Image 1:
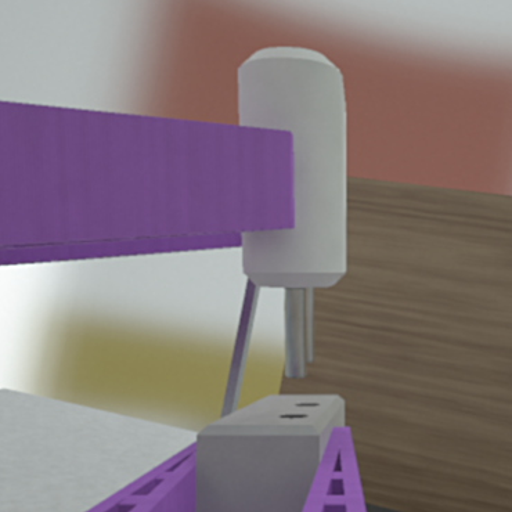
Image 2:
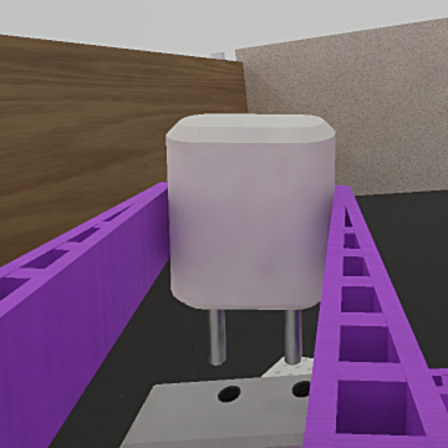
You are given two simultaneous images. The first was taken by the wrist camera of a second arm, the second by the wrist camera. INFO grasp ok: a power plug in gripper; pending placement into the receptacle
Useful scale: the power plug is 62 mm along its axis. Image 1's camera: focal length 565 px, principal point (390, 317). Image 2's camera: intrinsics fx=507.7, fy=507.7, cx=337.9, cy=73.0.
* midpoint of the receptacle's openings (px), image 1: (301, 410)
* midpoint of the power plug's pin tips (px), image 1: (301, 368)
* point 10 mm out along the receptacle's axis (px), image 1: (301, 363)
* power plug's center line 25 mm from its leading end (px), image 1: (299, 254)
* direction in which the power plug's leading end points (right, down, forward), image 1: [0.00, 1.00, 0.08]
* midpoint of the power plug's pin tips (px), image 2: (255, 360)
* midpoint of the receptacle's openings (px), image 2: (266, 391)
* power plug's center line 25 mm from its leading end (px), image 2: (254, 266)
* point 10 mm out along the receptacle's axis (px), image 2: (261, 355)
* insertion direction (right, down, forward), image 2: [0.11, 0.99, 0.12]
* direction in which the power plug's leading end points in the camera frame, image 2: [-0.01, 0.99, 0.13]
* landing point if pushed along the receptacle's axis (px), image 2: (259, 392)
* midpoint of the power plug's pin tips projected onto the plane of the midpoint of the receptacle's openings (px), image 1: (300, 409)
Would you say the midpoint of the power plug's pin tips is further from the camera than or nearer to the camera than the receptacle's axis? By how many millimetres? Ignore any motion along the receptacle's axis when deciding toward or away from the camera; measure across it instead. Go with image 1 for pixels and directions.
1.6 mm further
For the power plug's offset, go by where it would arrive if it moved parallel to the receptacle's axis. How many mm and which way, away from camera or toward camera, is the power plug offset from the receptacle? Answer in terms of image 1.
1.6 mm away from the camera.
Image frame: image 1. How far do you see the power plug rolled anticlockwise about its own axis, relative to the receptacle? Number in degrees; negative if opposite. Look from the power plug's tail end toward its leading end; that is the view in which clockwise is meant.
2.7
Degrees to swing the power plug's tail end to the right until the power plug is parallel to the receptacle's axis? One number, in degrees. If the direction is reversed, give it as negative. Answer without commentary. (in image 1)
1.1
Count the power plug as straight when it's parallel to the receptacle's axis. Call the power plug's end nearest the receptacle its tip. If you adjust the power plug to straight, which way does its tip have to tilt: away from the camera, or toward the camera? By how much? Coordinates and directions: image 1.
Toward the camera, 6.7 degrees
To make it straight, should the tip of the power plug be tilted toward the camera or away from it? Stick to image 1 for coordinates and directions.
The tip should be tilted 6.7° toward the camera.
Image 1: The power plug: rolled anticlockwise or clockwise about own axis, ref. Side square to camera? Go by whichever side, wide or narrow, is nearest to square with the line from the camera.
clockwise
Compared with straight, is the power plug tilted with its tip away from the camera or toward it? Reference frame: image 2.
It's tilted with its tip away from the camera.
